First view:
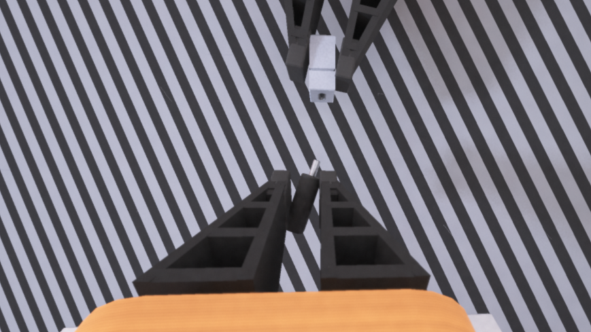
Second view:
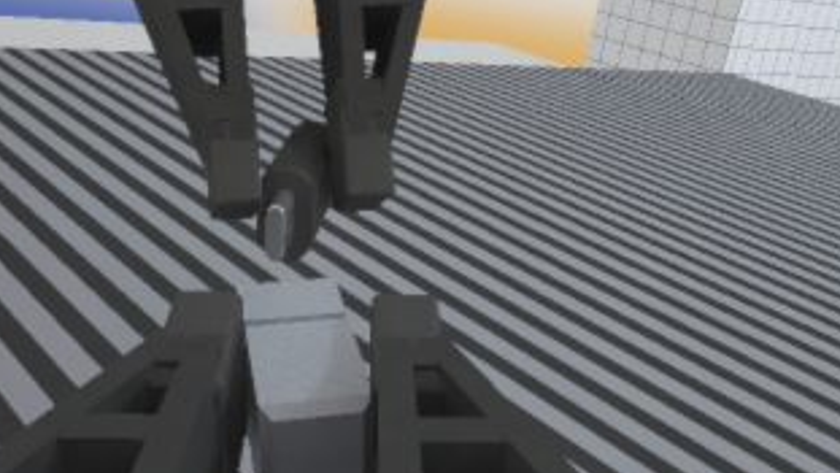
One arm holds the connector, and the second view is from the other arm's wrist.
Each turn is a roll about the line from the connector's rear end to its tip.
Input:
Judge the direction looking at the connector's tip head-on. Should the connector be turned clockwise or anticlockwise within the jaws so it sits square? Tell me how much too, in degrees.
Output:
anticlockwise, 4°
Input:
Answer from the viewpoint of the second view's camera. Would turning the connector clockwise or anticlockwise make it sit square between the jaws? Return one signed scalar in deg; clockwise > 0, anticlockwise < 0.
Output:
-4
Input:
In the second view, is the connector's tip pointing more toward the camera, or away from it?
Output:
toward
